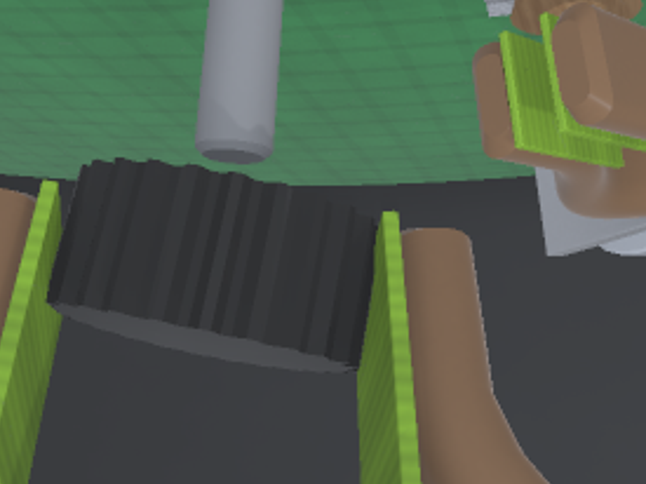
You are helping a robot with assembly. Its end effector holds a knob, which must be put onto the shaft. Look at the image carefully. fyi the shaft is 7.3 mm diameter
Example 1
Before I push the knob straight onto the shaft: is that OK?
Not yet. Tilt the knob's back end 7 degrees right and 2 degrees farther from the camera, pivoting on its leading end. Move the knob 2 mm closer to the camera. Then guide it straight on.

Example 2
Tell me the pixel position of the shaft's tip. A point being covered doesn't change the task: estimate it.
[233, 156]

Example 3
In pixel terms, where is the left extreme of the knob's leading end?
[91, 177]

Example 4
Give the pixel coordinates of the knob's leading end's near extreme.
[232, 174]

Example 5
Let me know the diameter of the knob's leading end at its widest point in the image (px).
285 px

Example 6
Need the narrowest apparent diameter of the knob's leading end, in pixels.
60 px

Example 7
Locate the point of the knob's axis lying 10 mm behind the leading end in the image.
[206, 310]

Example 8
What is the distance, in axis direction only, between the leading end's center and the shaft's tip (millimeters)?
5 mm

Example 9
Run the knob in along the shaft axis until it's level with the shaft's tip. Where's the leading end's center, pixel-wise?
[232, 160]
